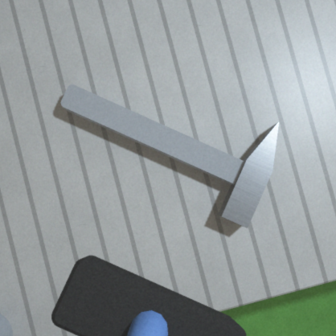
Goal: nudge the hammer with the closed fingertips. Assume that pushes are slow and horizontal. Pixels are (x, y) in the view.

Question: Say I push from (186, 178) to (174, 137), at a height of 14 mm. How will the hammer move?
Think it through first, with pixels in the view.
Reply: In the view, it goes mostly up.
The center of mass is at (239, 177).
The push's line passes left of the center of mass.
Pushing up, left of the center of mass, turns it clockwise.
Answer: It slides, and turns clockwise by about 20° (seen from above).
